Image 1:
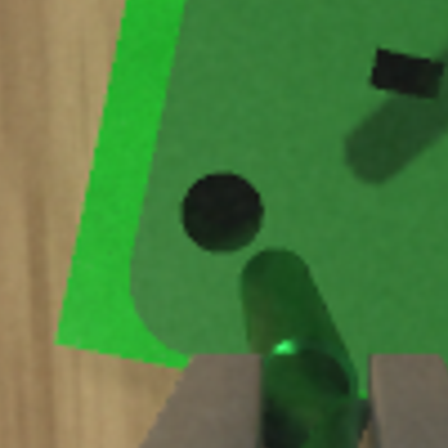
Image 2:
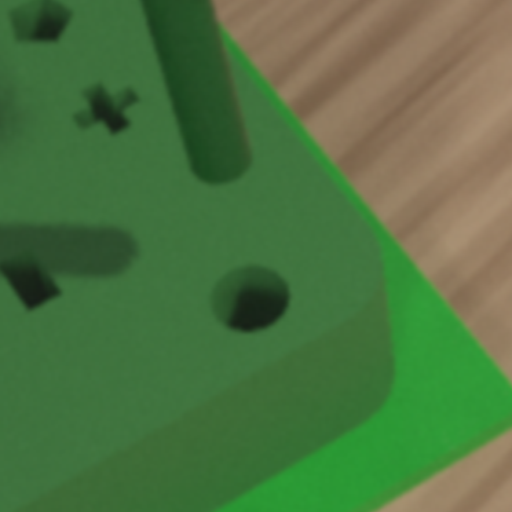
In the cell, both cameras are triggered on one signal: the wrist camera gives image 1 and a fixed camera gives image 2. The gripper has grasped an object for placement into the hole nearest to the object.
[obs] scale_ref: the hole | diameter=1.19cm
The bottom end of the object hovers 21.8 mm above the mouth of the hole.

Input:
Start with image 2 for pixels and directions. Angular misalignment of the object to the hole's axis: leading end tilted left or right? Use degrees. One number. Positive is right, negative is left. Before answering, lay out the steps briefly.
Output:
Leading end at (222, 163)
30 mm back along its center line: (181, 17)
If it were straight, that would be at (191, 23)
The difference has a component of 8.1 px left
At about 7.82 px/mm, that's 8.1 / 7.82 = 1.0 mm
Its back end leans asin(1.0 / 30) = 2° that way, so its leading end points right
Answer: 2
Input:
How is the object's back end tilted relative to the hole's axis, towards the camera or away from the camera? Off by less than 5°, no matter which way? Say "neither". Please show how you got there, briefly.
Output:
If it were straight, the object would be seen about 38° from end-on
It's seen about 40° from end-on
Its back end leans 40 - 38 = 2° away from the camera, so its leading end points towards the camera
Answer: neither
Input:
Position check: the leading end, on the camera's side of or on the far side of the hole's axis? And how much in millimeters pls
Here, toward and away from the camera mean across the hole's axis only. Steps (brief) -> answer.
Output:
Leading end at (222, 163), hole at (250, 298)
Gap along the axis ≈ 21.8 mm
Pushed straight in, it lands at (241, 250)
Its miss has a component of 48.8 px away from the camera
Scale that way ≈ 5.54 px/mm
Offset = 48.8 / 5.54 = 8.8 mm
Answer: 8.8 mm to the far side
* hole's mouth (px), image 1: (222, 213)
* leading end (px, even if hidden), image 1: (274, 282)
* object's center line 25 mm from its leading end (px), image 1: (292, 339)
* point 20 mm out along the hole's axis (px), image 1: (216, 240)
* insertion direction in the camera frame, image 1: [-0.05, -0.07, 1.00]
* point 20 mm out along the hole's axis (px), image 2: (232, 220)
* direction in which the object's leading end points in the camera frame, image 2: [0.03, 0.53, 0.85]
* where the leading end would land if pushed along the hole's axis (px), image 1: (272, 247)
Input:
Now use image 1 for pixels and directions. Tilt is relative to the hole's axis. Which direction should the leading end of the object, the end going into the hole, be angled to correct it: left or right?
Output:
right
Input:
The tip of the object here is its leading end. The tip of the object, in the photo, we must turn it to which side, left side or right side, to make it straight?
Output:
right
